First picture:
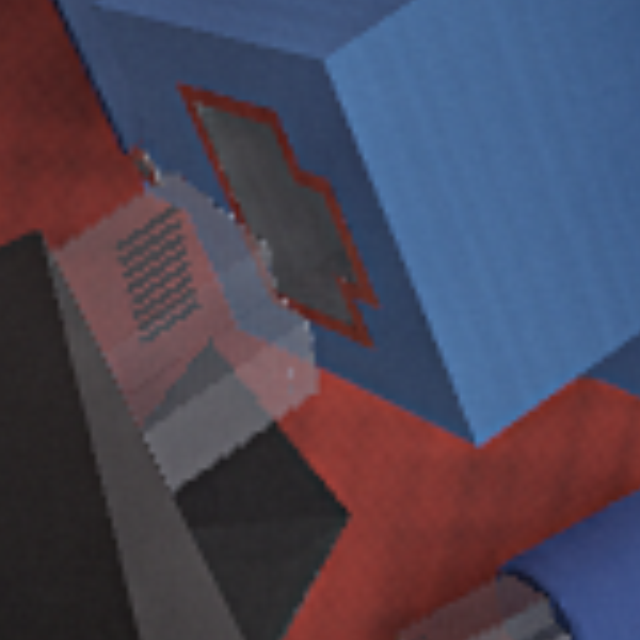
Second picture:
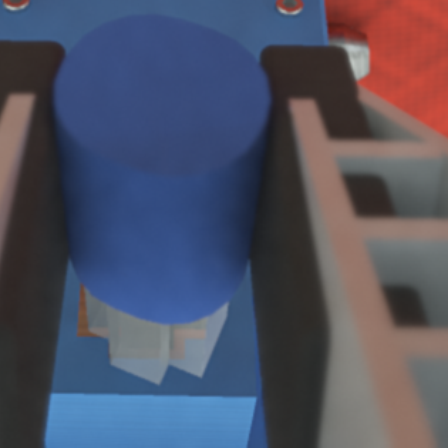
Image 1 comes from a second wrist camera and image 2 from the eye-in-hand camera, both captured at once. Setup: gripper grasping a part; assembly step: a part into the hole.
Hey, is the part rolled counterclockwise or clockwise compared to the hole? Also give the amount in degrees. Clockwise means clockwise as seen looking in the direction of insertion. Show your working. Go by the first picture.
Across its tip, its midline runs from (181, 240) to (300, 340)
Matched to the hole, that would run from (190, 266) to (292, 313)
So it's rolled about 22° clockwise
Answer: 22° clockwise
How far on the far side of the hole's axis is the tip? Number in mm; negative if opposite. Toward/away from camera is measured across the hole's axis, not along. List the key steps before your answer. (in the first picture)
The first picture: tip at (239, 288), hole at (274, 213)
The second picture: tip at (157, 325), hole at (148, 296)
Let g be the gap along the axis, d the offset away from the first picture's camera, and s the offset downward in the first picture
s ≈ 2.0 mm
In the first picture it looks 3.3 mm out along the axis: 0.93 g + 0.37 d = 3.3
In the second picture it looks -2.7 mm out along the axis: 0.45 g + 0.78 d - 0.43 s = -2.7
Solving: g = 5.8 mm, d = -5.7 mm
Answer: -5.7
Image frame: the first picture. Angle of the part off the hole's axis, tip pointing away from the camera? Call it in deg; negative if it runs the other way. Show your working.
If it were straight, the part would be seen about 70° from end-on
It's seen about 70° from end-on
Its tail end leans 70 - 70 = 0°
Answer: 0
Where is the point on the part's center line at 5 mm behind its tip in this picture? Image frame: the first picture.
(153, 347)
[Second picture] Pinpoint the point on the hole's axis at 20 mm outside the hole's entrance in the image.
(148, 194)
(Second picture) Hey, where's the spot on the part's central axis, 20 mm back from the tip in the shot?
(159, 218)
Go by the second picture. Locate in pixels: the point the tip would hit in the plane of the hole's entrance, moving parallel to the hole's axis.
(157, 350)
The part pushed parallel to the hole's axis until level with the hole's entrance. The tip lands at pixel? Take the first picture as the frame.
(336, 222)
